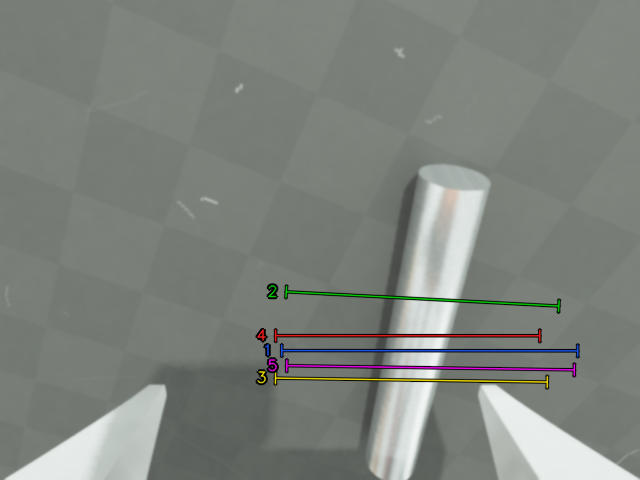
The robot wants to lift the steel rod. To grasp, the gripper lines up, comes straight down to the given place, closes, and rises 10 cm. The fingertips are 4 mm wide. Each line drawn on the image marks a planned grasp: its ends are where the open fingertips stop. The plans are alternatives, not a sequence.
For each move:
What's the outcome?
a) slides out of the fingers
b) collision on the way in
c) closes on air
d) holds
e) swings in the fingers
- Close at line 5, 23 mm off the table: c
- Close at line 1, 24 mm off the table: c
